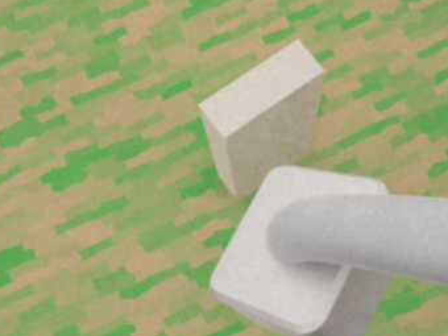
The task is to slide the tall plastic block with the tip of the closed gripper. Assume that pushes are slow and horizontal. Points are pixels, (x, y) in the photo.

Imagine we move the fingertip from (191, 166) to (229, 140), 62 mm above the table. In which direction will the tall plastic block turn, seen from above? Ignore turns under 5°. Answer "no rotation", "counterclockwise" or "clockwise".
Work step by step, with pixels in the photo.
In the photo, it goes mostly right.
The center of mass is at (263, 130). Projected to the push's height, it's at (263, 117).
The push's line passes through the center of mass.
Pushing right, through the center of mass, slides it with almost no turn.
Answer: no rotation
